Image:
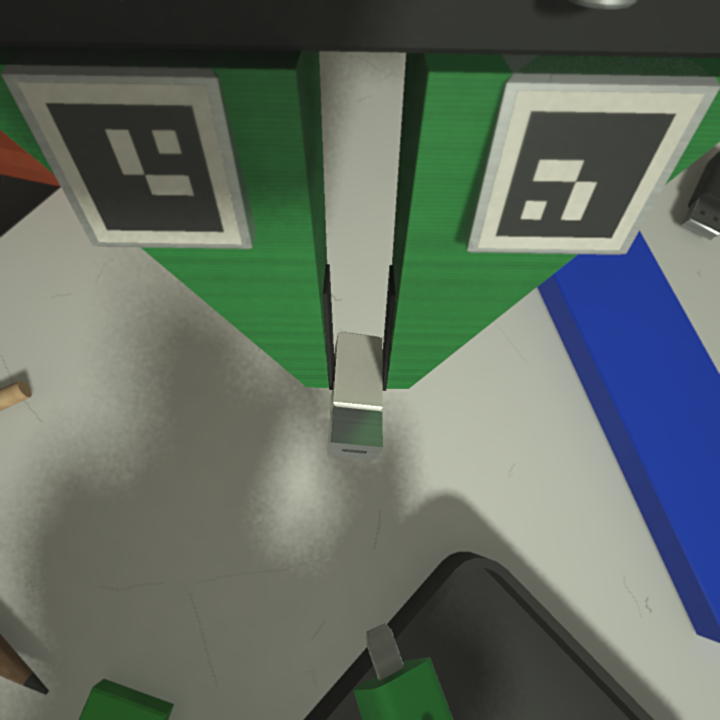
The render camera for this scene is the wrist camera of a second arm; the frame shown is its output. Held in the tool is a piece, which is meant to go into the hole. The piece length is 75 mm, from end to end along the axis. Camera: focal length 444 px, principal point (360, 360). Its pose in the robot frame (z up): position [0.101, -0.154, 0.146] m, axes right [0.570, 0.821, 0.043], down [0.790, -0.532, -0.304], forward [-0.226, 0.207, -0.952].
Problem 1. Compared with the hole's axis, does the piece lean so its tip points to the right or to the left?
Left
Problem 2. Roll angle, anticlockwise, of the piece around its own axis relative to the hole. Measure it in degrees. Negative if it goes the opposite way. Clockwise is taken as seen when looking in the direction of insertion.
-15
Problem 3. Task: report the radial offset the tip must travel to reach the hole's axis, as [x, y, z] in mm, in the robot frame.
[-2.6, -3.0, 0.7]
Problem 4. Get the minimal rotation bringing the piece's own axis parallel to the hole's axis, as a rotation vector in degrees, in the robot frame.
[2, -8, -22]
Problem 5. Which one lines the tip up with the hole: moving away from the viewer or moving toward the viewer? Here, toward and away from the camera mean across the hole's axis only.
Toward
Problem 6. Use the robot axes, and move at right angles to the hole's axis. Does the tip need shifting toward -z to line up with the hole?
No
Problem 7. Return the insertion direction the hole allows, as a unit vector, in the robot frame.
[-0.76, 0.58, -0.29]
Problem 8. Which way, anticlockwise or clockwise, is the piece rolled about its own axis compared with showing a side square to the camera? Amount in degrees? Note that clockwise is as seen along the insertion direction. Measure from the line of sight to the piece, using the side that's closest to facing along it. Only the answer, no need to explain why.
Clockwise, 26°
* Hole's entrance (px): (354, 451)
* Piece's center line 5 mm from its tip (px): (389, 667)
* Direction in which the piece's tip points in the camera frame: [-0.35, -0.82, 0.44]
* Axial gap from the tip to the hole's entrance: 25.7 mm
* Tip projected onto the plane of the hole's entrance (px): (376, 454)
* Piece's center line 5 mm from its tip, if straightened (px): (375, 670)
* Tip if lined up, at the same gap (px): (347, 625)
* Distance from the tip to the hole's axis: 4.0 mm
